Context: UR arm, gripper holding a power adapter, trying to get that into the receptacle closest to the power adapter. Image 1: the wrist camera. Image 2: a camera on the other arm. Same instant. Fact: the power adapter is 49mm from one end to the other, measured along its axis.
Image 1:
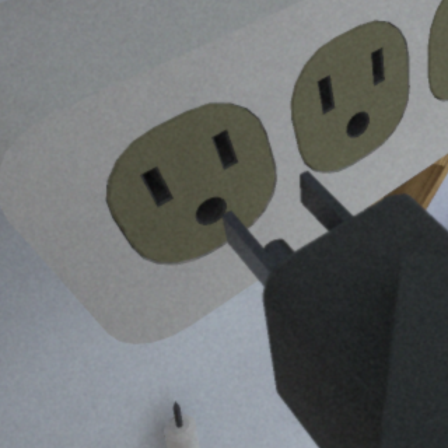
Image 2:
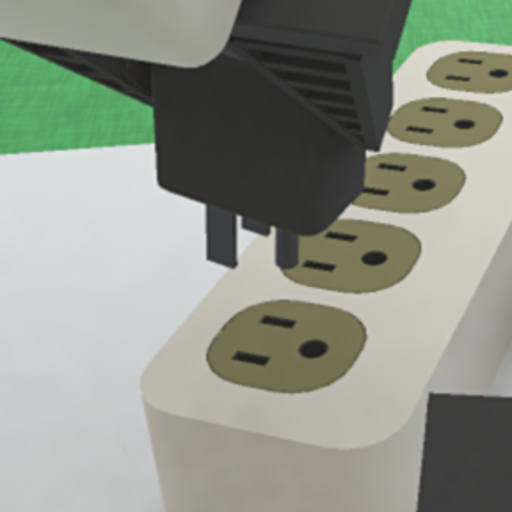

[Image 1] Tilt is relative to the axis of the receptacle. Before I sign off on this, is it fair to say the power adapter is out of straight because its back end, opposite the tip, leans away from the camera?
Yes

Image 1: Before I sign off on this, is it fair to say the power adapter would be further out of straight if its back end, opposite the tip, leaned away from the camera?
Yes

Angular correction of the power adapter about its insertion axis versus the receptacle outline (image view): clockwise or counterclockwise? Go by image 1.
counterclockwise

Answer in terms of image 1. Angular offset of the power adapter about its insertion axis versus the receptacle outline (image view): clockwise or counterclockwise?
clockwise

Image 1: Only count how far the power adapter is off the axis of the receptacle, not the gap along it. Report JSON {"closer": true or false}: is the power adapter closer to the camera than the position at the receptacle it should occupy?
{"closer": true}

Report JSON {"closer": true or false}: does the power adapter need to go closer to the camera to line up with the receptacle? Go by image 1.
{"closer": false}

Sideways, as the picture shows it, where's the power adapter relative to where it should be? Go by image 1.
Too far right
